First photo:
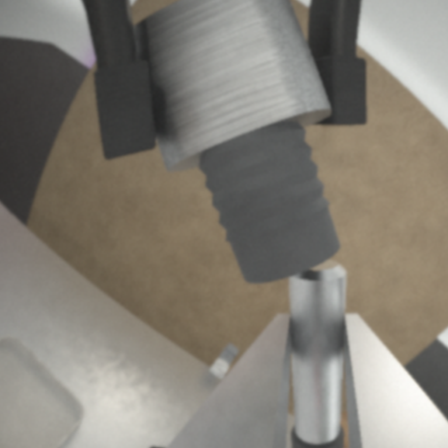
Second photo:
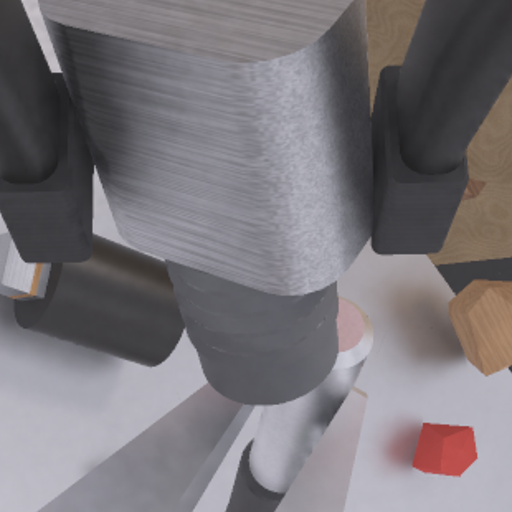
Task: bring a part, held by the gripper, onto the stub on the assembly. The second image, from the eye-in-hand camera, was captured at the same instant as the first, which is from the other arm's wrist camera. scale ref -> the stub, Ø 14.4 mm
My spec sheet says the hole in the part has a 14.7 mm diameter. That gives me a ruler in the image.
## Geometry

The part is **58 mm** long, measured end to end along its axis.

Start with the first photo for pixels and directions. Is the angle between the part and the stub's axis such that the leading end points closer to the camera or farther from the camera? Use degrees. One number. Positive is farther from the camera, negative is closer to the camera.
-1
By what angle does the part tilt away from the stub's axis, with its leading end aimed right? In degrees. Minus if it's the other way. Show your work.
Leading end at [292, 261]
50 mm back along its center line: [215, 42]
If it were straight, that would be at [290, 25]
The difference has a component of 75.8 px left
At about 4.91 px/mm, that's 75.8 / 4.91 = 15.4 mm
Its rear end leans asin(15.4 / 50) = 18° that way, so its leading end points right
=> 18
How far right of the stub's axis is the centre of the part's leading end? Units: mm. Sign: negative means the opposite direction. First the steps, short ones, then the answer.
Leading end at [292, 261], stub at [317, 263]
Gap along the axis ≈ 4.2 mm
Pushed straight on, it lands at [292, 280]
Its miss has a component of 24.9 px left
Scale that way ≈ 4.32 px/mm
Offset = 24.9 / 4.32 = 5.8 mm
=> -5.8
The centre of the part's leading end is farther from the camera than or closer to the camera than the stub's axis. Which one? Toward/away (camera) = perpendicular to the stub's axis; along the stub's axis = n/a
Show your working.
The first photo: leading end at [292, 261], stub at [317, 263]
The second photo: leading end at [269, 351], stub at [333, 324]
Let g be the gap along the axis, d the offset away from the first photo's camera, and s the offset to the right in the first photo
s ≈ -5.8 mm
In the first photo it looks 0.4 mm out along the axis: 0.96 g + 0.28 d + 0.01 s = 0.4
In the second photo it looks -7.1 mm out along the axis: 0.57 g + 0.81 d - 0.14 s = -7.1
Solving: g = 4.2 mm, d = -12.7 mm
=> closer
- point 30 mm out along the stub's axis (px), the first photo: [317, 141]
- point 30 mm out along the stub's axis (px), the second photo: [378, 201]
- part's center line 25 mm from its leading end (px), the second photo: [244, 227]
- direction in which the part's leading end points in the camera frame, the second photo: [0.15, 0.53, 0.84]
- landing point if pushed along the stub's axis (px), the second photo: [265, 364]
